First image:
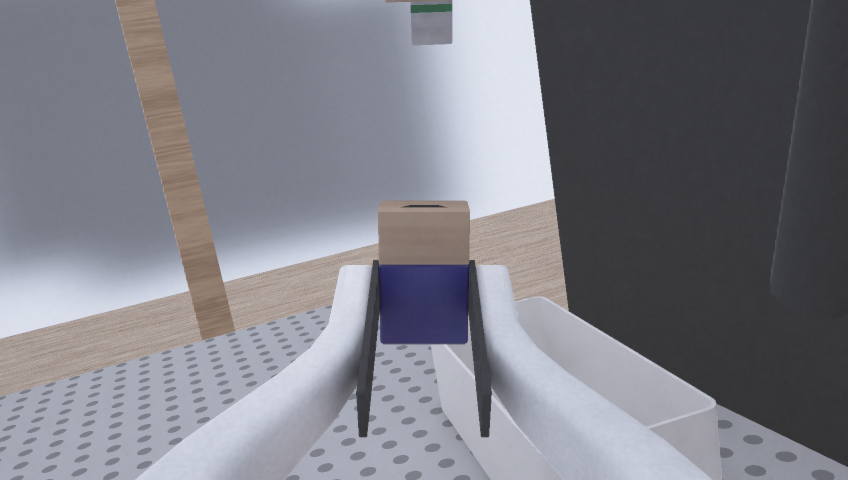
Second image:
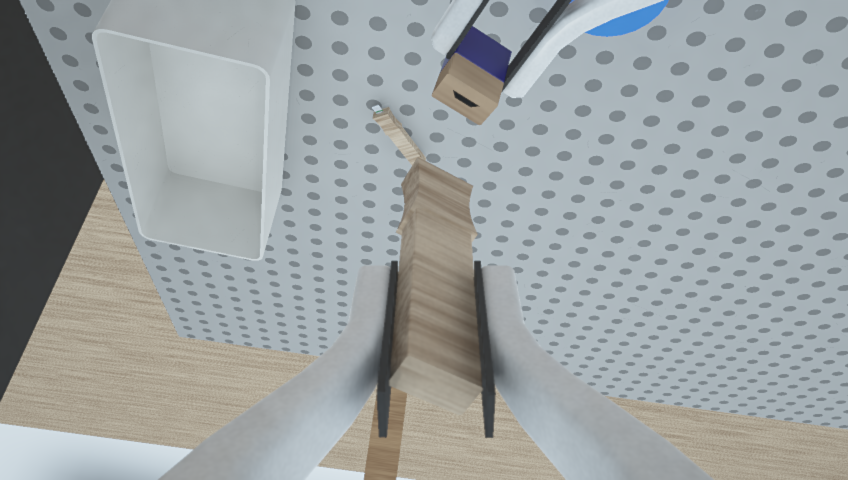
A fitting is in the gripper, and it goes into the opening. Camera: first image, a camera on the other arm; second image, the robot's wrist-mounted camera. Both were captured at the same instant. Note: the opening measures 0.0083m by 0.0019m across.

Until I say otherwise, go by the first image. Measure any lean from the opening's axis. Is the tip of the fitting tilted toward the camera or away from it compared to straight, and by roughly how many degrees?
Away from the camera, 22°
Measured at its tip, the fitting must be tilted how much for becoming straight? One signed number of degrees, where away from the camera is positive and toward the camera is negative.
-22°
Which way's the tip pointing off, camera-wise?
Away from the camera.
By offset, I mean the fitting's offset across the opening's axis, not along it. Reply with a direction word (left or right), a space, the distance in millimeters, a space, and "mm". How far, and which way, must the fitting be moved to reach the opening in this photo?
left 1.3 mm
